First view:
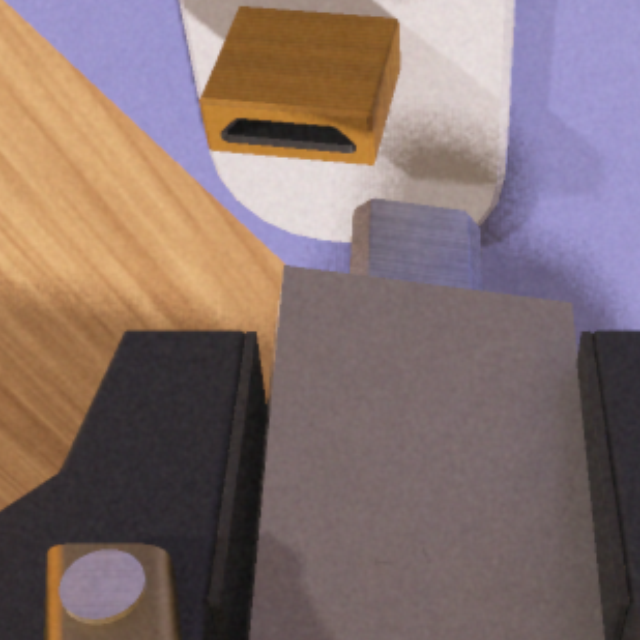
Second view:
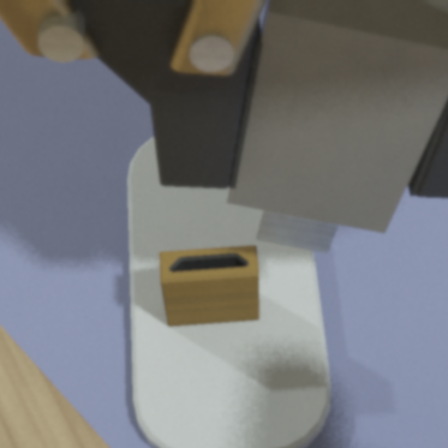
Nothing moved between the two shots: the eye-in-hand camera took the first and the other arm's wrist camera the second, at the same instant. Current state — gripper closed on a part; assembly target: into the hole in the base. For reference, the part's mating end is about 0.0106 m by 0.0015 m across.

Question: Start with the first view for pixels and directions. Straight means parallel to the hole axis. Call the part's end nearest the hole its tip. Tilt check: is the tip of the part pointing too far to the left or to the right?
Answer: left
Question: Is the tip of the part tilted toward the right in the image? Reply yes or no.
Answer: no
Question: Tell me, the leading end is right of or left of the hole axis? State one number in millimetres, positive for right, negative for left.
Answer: +12.1
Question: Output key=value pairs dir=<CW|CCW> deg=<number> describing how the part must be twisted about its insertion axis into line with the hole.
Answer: dir=CCW deg=11.7
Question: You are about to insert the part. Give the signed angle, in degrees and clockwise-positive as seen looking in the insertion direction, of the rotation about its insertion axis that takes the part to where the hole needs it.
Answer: -11.7°
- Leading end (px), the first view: [418, 210]
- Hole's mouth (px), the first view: [287, 135]
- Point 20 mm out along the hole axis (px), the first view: [227, 306]
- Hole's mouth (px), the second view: [208, 262]
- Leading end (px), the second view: [292, 242]
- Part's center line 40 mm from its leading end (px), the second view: [358, 40]
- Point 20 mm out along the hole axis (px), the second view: [201, 179]
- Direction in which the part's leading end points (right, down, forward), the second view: [-0.16, 0.48, 0.86]
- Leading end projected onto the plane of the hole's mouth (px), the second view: [291, 265]
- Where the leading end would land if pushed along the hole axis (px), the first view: [429, 162]
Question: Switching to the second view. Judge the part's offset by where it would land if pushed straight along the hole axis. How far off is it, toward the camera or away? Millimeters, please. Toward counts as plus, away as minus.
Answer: +0.8 mm
